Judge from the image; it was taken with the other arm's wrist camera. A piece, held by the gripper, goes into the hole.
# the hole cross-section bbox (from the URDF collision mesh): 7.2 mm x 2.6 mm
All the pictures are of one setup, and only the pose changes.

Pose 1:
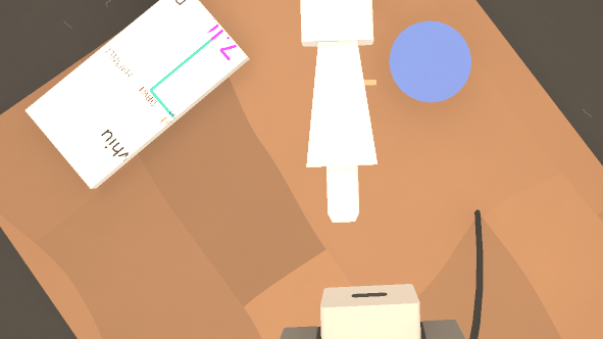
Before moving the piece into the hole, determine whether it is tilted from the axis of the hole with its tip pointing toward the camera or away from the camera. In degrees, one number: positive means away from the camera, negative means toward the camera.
0
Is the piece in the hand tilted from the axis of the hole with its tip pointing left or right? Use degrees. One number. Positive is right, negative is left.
0
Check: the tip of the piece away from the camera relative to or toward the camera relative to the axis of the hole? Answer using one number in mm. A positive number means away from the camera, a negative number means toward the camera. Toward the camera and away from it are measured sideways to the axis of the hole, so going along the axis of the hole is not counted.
3
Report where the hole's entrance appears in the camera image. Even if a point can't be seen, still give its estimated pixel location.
(369, 295)
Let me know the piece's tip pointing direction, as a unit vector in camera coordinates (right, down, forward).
[0.04, 1.00, -0.05]

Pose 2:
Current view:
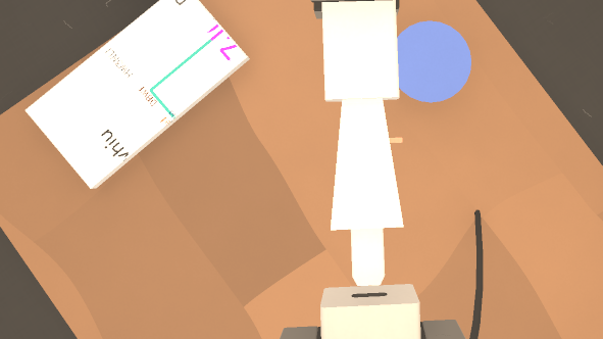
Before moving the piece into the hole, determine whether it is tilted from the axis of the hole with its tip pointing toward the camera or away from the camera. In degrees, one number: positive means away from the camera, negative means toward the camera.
0
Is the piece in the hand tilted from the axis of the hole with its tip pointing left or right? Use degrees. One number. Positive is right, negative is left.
0
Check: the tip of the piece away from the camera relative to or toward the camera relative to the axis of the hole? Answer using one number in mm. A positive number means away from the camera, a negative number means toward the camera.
0
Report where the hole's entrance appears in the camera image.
(369, 295)
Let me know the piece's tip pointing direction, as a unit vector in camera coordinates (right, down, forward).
[0.04, 1.00, -0.05]

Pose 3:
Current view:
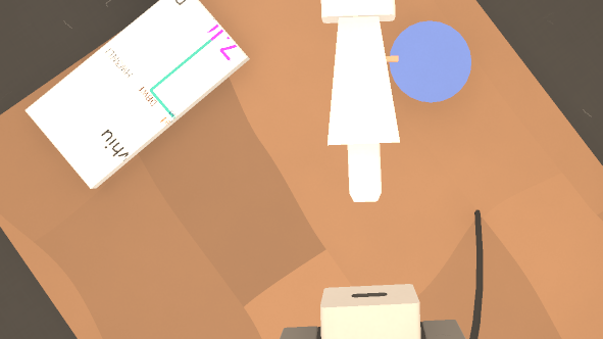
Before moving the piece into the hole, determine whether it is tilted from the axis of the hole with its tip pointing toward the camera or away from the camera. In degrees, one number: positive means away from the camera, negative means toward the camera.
0
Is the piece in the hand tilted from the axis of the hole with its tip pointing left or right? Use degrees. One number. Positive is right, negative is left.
0
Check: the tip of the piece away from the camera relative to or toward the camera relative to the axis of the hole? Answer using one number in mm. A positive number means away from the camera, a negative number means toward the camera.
0
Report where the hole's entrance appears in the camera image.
(369, 295)
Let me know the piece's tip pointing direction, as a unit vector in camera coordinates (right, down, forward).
[0.04, 1.00, -0.05]

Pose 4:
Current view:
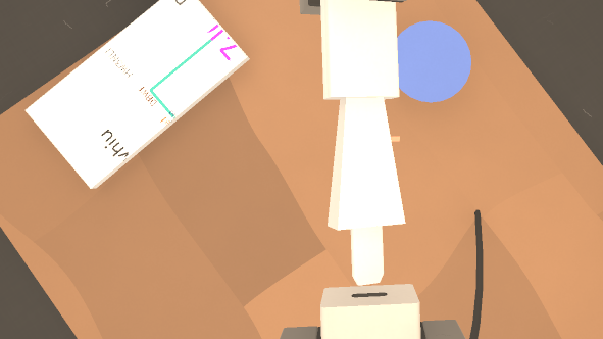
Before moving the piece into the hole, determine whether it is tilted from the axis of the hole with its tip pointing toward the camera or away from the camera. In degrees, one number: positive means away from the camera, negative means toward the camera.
0
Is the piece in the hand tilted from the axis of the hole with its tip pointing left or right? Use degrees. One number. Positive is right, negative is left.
0
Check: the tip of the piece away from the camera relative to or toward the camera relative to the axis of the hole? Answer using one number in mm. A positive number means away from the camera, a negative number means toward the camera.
0
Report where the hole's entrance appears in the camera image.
(369, 295)
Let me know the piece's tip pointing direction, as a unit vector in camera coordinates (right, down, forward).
[0.04, 1.00, -0.05]

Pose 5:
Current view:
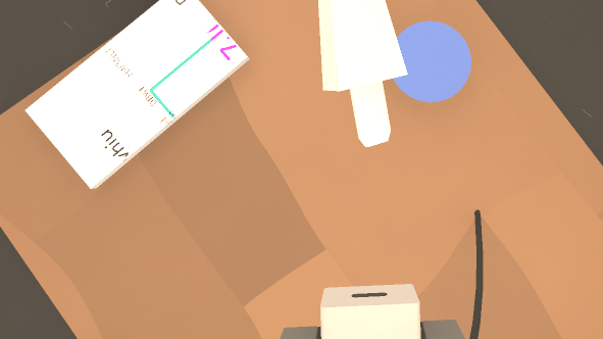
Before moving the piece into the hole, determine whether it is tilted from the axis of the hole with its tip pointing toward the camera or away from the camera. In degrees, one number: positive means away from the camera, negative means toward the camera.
13
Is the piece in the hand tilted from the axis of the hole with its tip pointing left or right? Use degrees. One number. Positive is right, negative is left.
8
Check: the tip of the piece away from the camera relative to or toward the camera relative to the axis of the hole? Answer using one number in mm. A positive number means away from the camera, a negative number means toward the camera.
-9
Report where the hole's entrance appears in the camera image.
(369, 295)
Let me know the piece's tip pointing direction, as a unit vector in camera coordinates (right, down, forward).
[0.17, 0.97, 0.18]

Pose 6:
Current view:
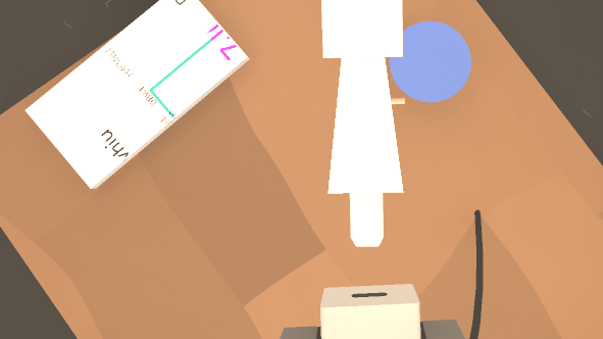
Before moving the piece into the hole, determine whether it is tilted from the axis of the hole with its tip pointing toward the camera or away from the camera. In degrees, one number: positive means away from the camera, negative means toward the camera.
11
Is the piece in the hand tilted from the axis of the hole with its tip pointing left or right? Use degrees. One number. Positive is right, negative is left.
-1
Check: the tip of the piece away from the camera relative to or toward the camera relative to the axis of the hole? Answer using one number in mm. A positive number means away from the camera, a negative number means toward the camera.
-1
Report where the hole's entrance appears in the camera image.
(369, 295)
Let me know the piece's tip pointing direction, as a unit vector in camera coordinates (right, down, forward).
[0.02, 0.99, 0.14]
